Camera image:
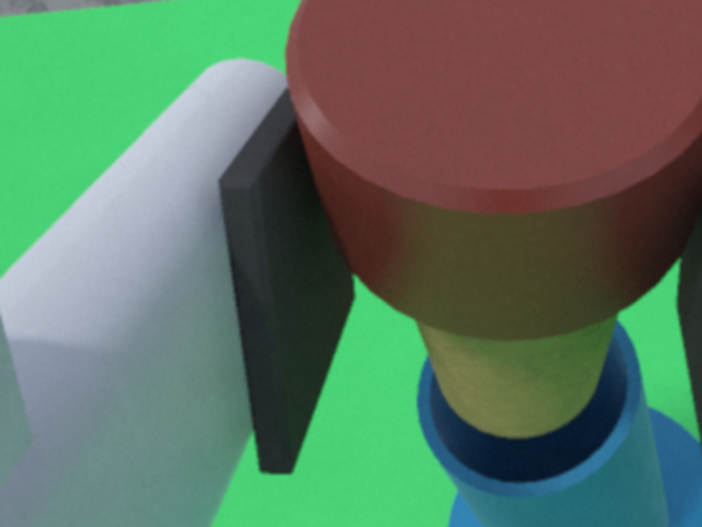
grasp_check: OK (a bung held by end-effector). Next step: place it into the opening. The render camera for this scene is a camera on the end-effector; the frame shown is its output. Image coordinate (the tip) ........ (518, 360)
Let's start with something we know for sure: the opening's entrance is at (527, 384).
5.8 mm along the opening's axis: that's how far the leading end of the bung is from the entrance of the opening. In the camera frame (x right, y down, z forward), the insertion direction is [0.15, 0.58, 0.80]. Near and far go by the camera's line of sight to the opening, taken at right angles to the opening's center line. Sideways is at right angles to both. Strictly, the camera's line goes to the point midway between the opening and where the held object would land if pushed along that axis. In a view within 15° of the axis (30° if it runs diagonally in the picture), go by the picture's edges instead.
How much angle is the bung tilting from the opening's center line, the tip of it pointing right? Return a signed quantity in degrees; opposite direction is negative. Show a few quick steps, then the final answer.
Tip at (518, 360)
30 mm back along its center line: (513, 182)
If it were straight, that would be at (450, 195)
The difference has a component of 62.8 px right
At about 12.53 px/mm, that's 62.8 / 12.53 = 5.0 mm
Its back end leans asin(5.0 / 30) = 10° that way, so its tip points left
Answer: -10
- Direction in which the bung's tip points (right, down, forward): [-0.02, 0.61, 0.79]
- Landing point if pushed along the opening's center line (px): (528, 383)
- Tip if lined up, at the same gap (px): (517, 360)
